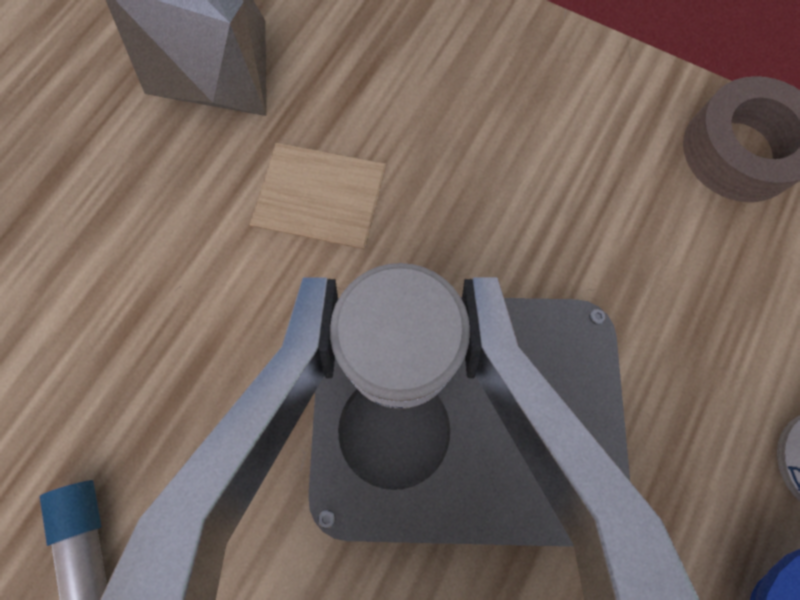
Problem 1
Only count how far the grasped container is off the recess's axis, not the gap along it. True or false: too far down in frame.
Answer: False
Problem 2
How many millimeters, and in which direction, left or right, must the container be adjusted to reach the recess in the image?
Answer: 1.6 mm, left
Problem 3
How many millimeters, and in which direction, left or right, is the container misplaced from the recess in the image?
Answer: 1.6 mm, right
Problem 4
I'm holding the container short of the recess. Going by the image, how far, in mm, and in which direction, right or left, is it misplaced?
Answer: 1.6 mm, right
